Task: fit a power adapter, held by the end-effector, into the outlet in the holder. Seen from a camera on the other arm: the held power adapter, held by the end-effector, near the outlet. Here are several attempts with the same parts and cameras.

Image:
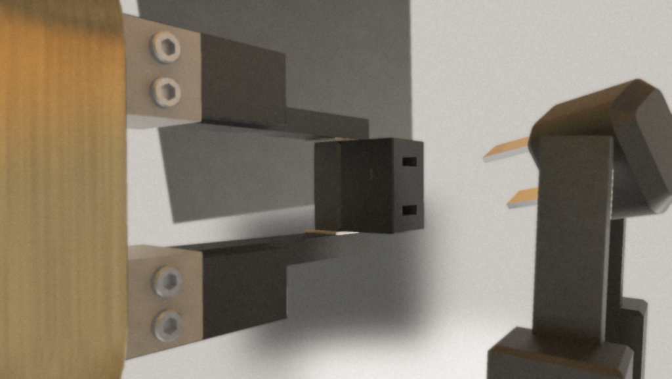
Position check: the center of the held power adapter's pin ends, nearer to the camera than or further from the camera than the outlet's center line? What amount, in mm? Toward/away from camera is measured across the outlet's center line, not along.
3.6 mm further
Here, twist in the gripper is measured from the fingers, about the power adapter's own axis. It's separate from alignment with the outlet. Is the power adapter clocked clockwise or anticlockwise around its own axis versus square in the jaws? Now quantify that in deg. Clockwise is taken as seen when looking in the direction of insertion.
26° anticlockwise
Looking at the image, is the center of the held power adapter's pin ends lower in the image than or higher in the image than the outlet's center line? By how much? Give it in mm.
1.9 mm higher
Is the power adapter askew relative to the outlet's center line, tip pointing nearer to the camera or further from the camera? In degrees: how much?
19° further
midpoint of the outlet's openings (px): (409, 185)

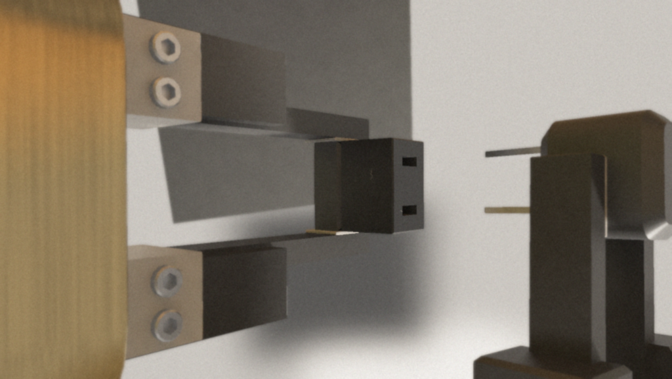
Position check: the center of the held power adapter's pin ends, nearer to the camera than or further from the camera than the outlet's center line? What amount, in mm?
1.6 mm nearer
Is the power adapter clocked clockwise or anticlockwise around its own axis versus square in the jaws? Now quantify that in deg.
0°
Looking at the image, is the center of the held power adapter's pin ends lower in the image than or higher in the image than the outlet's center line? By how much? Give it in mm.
0.5 mm higher
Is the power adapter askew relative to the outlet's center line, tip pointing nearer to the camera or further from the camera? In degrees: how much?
9° further
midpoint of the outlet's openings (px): (409, 185)

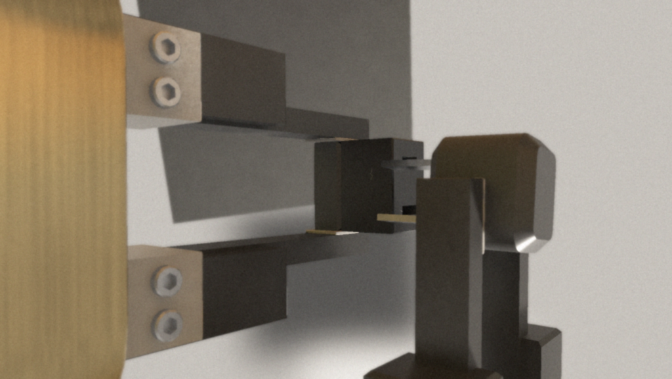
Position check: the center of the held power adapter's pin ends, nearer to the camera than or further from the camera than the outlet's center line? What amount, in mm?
12.5 mm nearer
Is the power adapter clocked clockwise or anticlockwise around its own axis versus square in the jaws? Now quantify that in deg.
7° clockwise
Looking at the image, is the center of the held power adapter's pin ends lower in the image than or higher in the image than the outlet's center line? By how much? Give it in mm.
1.4 mm lower
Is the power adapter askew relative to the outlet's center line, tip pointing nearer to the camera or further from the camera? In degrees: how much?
0°
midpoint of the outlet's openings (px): (409, 185)

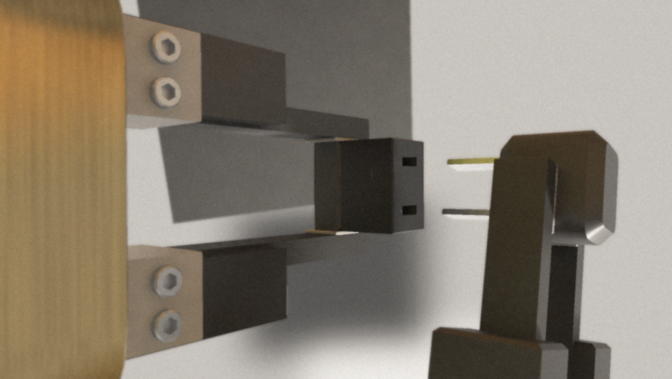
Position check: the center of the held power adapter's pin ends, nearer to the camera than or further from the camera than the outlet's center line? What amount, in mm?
4.2 mm further
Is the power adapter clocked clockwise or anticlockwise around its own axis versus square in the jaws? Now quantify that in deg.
0°
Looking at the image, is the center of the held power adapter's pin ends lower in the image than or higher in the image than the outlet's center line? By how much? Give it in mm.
0.9 mm lower
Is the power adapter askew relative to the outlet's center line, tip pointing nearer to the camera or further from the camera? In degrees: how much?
0°
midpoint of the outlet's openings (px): (409, 185)

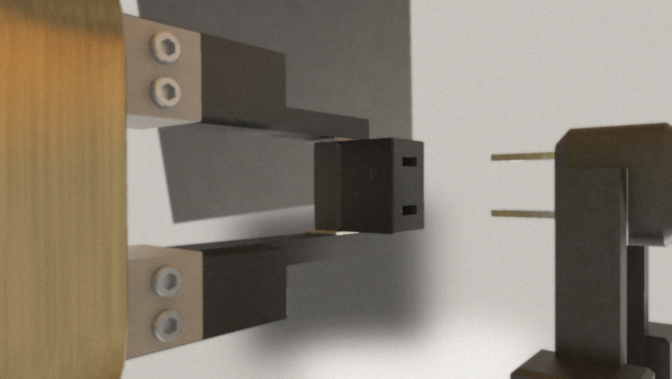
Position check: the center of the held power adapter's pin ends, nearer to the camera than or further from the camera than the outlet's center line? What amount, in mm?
0.0 mm
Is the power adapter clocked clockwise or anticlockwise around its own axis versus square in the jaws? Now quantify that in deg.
0°
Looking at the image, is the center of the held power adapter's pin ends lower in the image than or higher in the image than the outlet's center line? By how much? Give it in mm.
0.0 mm
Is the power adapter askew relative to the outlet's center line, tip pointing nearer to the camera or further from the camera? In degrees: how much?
0°
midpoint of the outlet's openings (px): (409, 185)

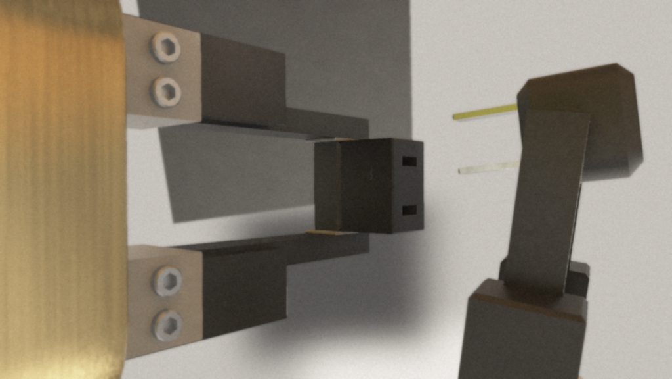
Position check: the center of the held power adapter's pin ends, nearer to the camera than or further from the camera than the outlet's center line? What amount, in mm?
2.3 mm nearer
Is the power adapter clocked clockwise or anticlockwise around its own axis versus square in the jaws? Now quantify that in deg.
2° clockwise
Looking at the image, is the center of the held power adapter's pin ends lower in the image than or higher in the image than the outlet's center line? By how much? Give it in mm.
9.8 mm higher
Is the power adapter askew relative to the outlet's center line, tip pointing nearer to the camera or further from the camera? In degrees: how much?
11° nearer
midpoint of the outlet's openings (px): (409, 185)

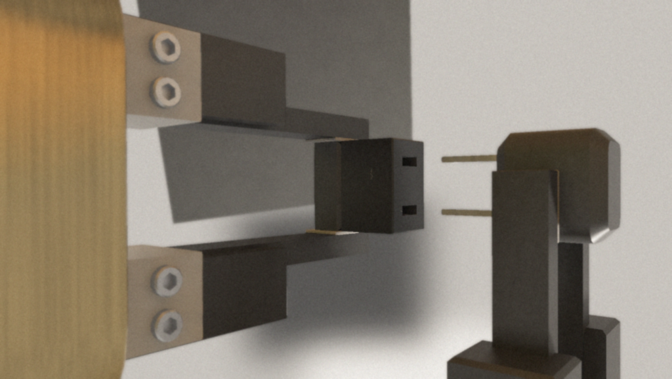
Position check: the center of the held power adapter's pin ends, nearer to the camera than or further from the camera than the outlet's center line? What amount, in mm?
0.4 mm nearer
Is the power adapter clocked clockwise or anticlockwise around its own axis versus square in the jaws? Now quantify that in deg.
0°
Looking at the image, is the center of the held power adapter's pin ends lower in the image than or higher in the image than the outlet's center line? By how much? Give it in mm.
0.0 mm
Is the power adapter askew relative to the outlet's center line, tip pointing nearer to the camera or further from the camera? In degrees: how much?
0°
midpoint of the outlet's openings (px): (409, 185)

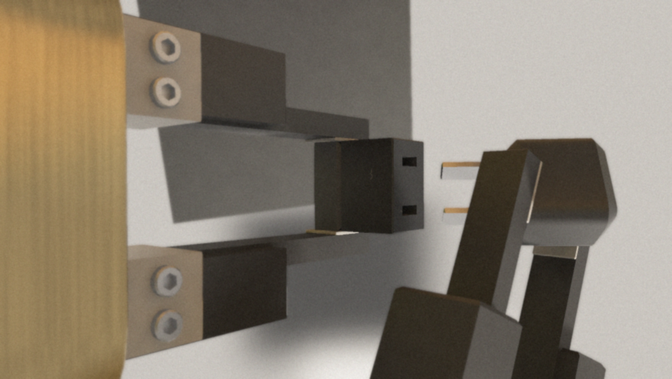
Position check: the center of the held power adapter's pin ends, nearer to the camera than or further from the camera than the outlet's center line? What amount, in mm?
1.5 mm nearer
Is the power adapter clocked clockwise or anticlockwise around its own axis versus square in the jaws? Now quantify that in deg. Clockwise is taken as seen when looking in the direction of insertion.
1° anticlockwise
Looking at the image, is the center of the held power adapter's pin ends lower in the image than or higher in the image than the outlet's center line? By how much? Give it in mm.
1.9 mm lower
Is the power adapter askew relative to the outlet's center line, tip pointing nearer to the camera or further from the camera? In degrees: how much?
31° nearer
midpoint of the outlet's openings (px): (409, 185)
